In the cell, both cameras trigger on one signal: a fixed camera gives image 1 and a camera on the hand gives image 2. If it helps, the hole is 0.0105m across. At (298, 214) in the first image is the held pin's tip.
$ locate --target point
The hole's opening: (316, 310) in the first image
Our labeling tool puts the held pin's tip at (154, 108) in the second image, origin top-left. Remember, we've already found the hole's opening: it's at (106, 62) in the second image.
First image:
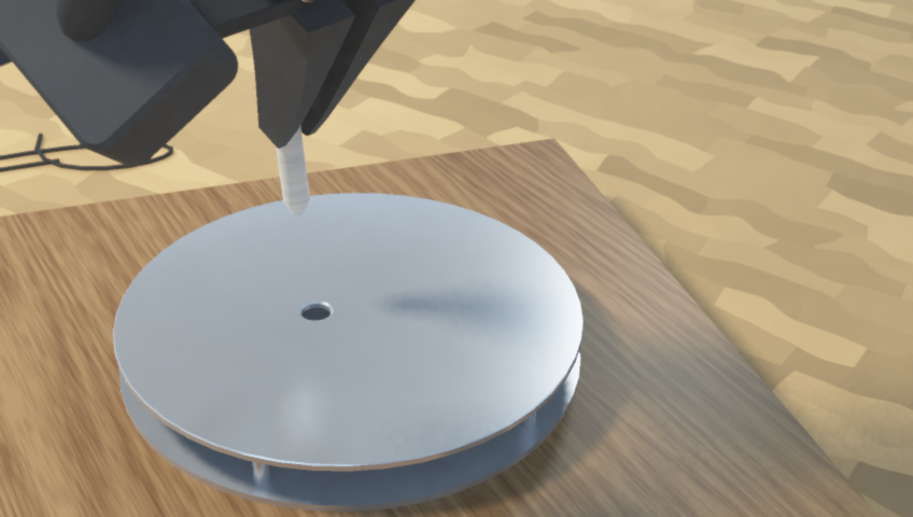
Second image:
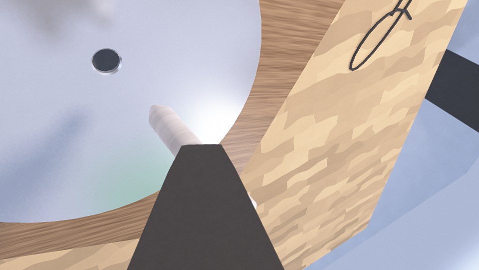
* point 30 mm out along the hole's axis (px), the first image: (312, 237)
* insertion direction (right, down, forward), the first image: [-0.02, 0.84, 0.54]
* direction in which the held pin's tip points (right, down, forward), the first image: [0.06, 0.88, 0.46]
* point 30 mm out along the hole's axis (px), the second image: (127, 103)
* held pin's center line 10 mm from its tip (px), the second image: (167, 125)
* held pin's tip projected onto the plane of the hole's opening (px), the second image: (125, 59)
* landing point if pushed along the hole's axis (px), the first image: (303, 301)
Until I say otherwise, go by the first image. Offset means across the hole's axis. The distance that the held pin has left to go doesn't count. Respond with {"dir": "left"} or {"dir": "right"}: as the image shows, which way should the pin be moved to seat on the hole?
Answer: {"dir": "right"}
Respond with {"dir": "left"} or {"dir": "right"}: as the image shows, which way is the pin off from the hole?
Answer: {"dir": "left"}
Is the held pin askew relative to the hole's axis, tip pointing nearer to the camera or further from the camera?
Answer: nearer
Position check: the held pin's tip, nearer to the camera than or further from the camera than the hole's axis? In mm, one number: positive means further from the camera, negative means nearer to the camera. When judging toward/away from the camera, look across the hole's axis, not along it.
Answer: 6.0
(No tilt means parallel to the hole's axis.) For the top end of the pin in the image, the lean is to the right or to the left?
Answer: left
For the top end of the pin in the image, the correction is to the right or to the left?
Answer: right
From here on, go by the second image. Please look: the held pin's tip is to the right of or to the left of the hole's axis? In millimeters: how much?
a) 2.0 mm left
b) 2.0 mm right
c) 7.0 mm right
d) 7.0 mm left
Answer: c
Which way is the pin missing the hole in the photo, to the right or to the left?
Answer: It's missing it to the right.
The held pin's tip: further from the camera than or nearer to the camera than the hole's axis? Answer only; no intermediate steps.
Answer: further
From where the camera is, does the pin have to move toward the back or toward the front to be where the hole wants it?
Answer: front
